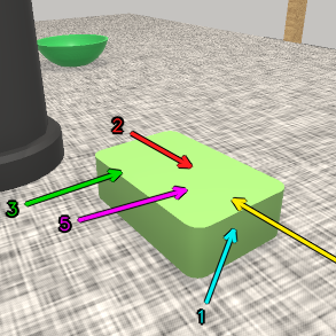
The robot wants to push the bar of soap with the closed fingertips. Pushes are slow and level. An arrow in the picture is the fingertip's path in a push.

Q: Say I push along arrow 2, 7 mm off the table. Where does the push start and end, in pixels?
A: From [132, 133] to [189, 165]

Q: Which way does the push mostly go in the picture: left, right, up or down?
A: right

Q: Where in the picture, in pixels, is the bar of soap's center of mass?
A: [180, 190]

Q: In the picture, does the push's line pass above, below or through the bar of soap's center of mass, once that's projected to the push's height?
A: Above it

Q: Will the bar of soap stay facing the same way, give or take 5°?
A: No.
